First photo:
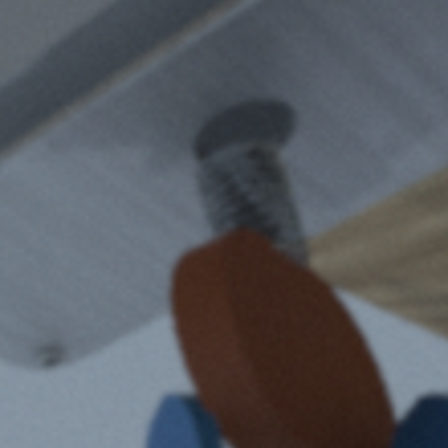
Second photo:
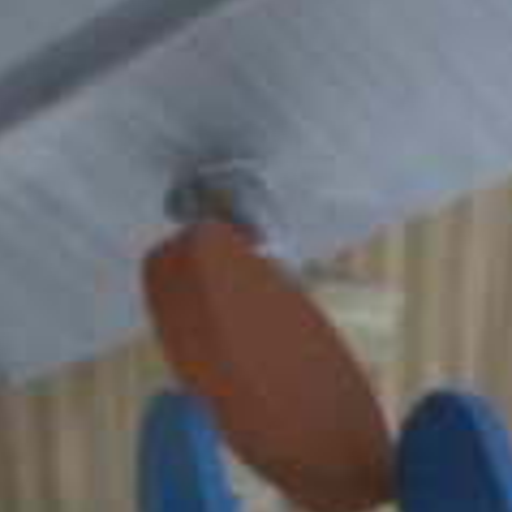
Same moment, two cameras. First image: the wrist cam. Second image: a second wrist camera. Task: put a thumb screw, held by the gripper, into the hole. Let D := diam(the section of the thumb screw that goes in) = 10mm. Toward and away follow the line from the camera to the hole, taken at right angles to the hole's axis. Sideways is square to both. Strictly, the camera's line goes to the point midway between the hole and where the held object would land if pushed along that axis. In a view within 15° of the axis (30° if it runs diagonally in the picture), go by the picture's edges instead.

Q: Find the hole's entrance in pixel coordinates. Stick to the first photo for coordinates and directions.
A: (245, 134)
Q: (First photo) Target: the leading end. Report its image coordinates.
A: (238, 164)
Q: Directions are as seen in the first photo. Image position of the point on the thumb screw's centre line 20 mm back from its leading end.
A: (276, 317)
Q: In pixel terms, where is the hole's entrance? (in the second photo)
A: (212, 202)
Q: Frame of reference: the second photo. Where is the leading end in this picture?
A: (224, 189)
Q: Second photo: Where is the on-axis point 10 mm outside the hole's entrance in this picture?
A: (224, 271)
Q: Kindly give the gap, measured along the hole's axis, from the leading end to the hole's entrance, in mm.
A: 1 mm
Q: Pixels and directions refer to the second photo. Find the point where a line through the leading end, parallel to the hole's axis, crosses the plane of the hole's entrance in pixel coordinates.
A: (222, 181)
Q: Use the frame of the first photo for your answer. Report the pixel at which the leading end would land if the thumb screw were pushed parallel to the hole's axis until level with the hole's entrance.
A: (235, 156)
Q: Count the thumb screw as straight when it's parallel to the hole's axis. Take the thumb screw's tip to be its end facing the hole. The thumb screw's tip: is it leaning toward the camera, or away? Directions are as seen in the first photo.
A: toward
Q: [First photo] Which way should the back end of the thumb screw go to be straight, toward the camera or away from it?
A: Toward the camera, by 5°.
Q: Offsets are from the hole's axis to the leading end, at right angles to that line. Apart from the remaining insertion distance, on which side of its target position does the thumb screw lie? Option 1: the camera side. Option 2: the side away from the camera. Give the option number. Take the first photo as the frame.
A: 2
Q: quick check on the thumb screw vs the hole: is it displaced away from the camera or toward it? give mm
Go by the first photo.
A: away from the camera, 3 mm
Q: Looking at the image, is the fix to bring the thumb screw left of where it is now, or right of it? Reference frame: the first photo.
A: The fix is to bring it right.
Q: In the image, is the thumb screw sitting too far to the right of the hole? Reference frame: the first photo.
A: No
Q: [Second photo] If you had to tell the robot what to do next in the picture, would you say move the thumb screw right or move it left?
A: I'd say move it left.
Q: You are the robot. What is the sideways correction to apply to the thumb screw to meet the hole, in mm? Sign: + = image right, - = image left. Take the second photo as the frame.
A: -1 mm
